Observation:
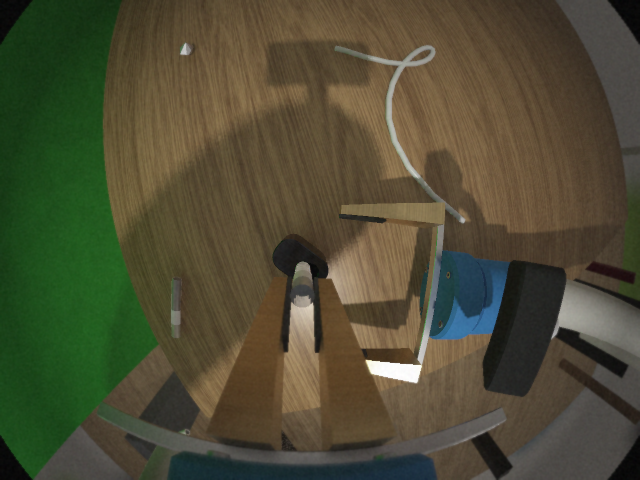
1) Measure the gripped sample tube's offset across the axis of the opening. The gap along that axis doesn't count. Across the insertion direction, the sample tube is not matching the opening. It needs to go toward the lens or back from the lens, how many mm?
Back from the lens, 3 mm.
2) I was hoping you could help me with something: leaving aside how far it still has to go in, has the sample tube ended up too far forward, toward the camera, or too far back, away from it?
forward
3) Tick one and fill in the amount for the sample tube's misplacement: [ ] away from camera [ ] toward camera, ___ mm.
Toward camera, 3 mm
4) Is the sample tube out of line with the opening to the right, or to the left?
left
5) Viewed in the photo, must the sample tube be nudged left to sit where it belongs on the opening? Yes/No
No
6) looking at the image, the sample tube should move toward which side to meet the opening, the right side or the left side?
the right side
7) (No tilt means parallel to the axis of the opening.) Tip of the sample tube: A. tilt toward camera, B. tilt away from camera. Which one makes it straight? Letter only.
A
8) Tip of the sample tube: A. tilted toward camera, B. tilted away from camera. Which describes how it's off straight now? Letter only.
B
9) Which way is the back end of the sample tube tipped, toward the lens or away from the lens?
Toward the lens
